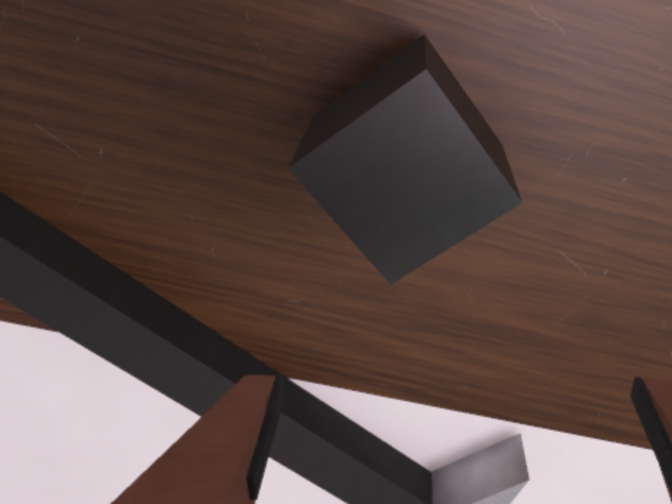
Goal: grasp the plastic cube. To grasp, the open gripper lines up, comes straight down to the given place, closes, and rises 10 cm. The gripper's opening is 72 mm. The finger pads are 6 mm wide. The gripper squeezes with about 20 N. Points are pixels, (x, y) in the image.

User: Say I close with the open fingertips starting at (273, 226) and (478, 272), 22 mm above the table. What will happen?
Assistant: It slips out as the fingers close.
